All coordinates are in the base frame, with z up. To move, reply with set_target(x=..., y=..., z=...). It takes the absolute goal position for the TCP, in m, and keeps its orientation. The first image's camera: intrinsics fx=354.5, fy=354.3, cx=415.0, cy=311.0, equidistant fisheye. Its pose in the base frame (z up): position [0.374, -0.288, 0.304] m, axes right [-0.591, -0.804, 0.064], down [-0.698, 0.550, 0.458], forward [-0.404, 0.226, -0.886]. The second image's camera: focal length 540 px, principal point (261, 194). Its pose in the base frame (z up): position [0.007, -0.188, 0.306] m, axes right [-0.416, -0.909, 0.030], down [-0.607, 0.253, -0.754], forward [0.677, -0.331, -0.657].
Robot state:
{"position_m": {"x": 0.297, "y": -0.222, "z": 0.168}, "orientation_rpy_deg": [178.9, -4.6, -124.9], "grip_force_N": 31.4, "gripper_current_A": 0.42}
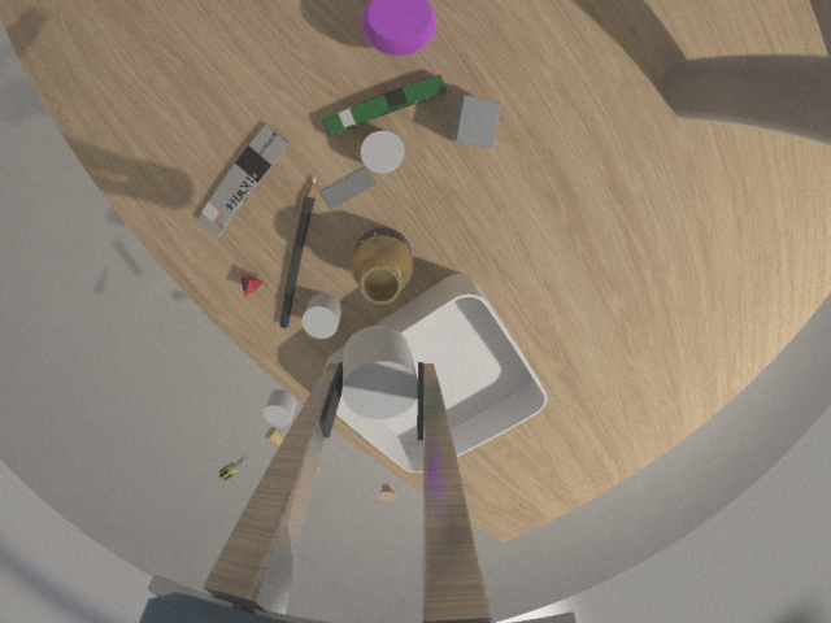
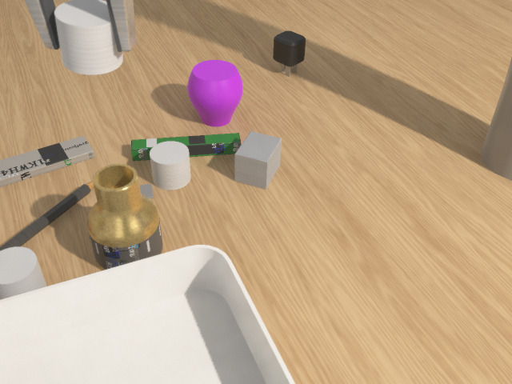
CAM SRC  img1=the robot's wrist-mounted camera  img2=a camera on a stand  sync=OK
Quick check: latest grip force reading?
31.4 N

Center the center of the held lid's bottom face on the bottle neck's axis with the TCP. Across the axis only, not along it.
set_target(x=0.297, y=-0.222, z=0.168)
